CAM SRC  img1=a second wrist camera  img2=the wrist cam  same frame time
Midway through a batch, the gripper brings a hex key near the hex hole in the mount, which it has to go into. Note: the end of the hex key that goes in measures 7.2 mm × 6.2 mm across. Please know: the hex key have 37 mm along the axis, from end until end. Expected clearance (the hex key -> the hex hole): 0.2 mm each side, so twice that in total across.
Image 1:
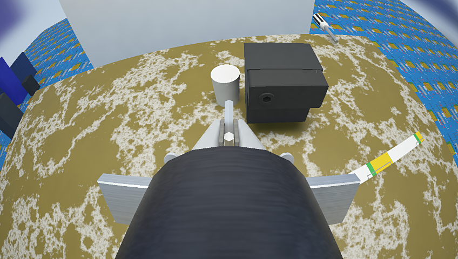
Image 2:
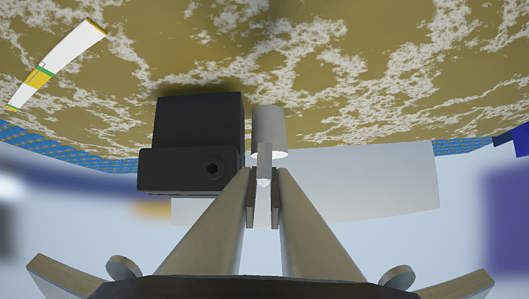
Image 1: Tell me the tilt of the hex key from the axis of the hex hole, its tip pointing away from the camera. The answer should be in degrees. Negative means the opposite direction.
-1
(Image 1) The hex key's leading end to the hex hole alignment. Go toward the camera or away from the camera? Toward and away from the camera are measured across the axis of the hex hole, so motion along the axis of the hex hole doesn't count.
away
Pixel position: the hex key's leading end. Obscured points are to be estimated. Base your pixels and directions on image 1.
[229, 102]
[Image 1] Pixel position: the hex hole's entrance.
[266, 99]
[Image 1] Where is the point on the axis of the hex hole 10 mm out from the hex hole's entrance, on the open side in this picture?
[268, 108]
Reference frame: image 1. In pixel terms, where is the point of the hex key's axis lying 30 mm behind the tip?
[228, 135]
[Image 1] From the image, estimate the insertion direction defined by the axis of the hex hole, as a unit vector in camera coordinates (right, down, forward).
[0.00, -0.82, 0.57]
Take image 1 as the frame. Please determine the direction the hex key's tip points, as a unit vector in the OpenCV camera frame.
[0.00, -0.83, 0.56]
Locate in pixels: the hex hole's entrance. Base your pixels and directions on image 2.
[212, 168]
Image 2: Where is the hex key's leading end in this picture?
[263, 181]
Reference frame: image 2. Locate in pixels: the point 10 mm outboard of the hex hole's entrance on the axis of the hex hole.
[208, 165]
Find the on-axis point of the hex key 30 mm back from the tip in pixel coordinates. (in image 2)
[264, 172]
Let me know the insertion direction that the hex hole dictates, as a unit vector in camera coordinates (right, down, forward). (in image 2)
[-0.01, 0.25, 0.97]
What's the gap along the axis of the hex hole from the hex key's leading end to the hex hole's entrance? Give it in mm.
10.8 mm
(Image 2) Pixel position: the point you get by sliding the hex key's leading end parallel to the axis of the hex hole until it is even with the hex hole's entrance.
[263, 183]
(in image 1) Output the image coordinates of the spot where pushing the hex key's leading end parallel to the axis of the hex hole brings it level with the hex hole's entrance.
[229, 92]
